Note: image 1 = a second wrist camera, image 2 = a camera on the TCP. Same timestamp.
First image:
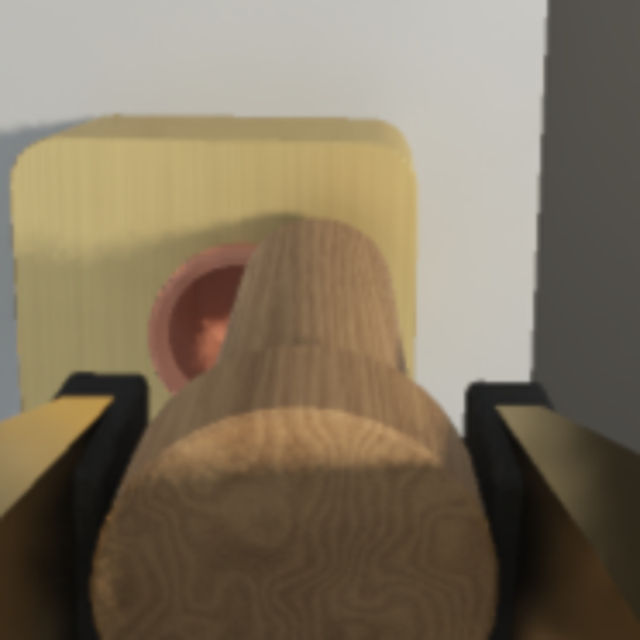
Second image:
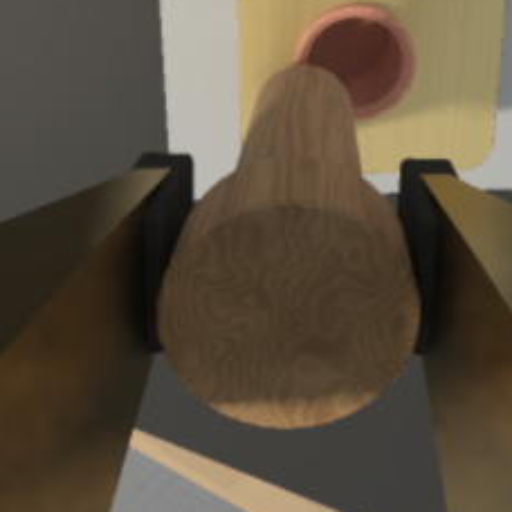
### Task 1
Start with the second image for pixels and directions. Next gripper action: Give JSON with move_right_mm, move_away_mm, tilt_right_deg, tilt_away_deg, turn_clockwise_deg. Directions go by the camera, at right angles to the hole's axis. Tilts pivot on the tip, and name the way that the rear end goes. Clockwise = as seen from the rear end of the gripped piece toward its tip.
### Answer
{"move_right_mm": 14.9, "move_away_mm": -7.8, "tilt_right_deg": 2, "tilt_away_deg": 3, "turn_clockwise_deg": 0}
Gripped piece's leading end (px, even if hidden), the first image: (317, 285)
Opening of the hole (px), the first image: (239, 339)
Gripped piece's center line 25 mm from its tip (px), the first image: (312, 356)
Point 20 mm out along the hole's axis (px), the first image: (214, 396)
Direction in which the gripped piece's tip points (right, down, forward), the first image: [-0.03, -0.18, 0.98]
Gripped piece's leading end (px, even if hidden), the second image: (303, 108)
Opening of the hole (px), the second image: (356, 66)
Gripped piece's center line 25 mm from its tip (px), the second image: (300, 156)
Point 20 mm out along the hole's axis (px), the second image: (367, 99)
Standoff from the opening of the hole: 2 mm
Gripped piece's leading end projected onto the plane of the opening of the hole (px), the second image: (303, 105)
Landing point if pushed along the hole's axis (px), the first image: (318, 281)
